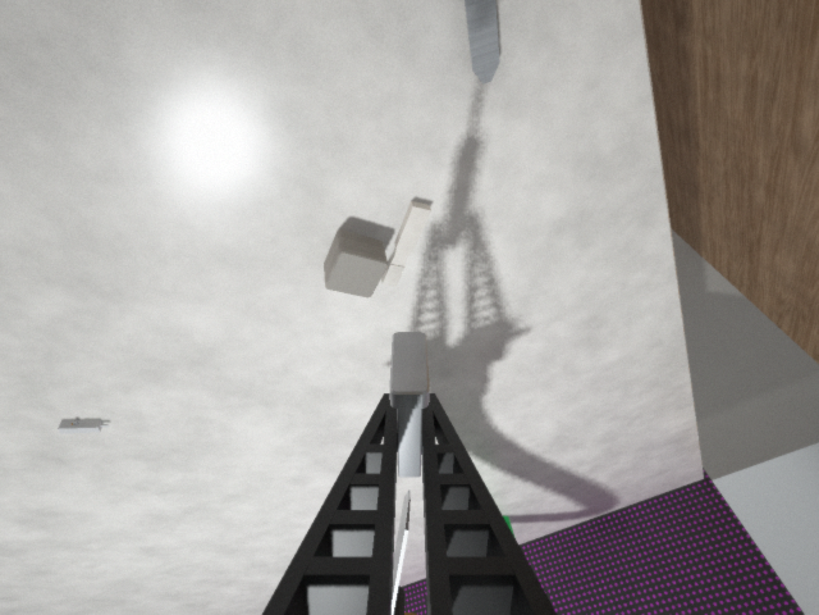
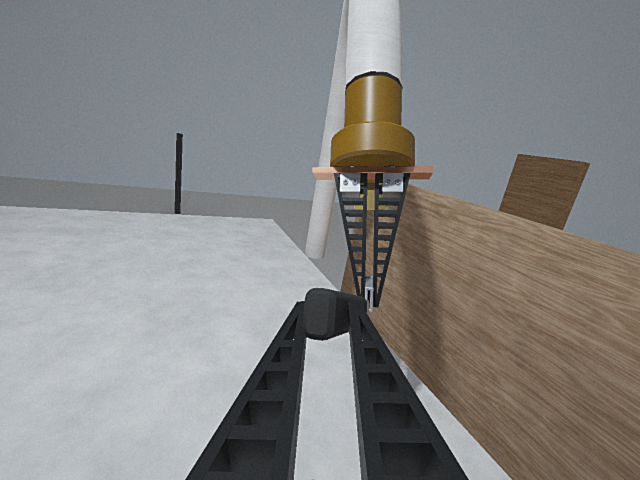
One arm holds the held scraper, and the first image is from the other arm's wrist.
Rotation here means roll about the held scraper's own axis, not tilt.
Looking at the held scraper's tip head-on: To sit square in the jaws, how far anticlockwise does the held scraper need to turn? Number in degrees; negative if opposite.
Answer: -4
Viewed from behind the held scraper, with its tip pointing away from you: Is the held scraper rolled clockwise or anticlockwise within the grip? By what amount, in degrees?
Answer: clockwise, 4°
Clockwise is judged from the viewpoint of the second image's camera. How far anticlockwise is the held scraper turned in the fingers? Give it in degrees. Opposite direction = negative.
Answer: -4
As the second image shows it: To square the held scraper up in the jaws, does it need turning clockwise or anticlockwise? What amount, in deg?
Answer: anticlockwise, 4°
